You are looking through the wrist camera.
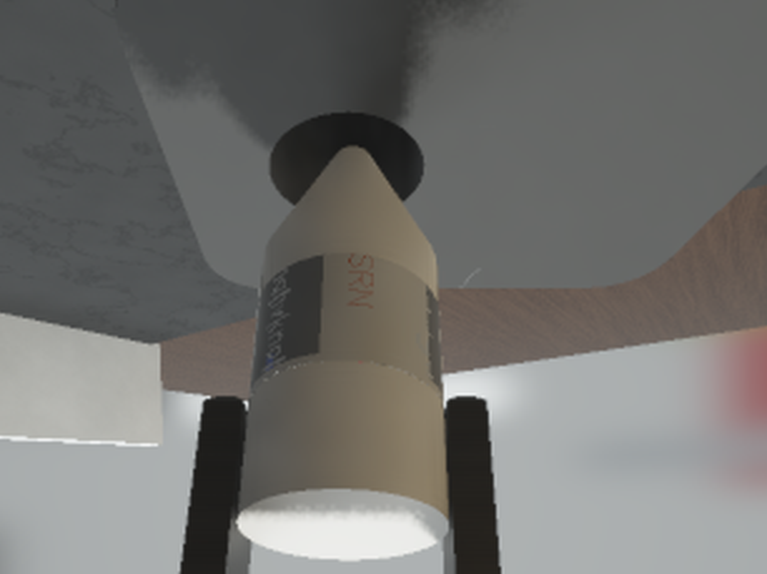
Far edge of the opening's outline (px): (349, 219)
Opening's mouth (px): (347, 172)
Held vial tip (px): (353, 164)
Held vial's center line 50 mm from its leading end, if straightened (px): (369, 522)
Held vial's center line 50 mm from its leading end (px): (344, 497)
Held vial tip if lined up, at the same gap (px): (347, 185)
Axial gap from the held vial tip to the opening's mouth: 2.1 mm
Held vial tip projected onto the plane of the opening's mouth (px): (352, 150)
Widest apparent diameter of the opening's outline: 155 px
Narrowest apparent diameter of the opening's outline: 106 px
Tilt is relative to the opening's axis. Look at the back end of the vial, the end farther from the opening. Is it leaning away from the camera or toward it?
Toward it
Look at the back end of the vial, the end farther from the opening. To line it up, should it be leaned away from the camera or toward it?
Away
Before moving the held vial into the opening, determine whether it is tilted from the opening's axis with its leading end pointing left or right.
Right
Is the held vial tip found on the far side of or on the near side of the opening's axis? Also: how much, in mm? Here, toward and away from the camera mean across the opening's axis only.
Near side, 4.4 mm
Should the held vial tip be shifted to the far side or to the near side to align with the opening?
Far side
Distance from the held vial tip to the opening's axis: 4.5 mm
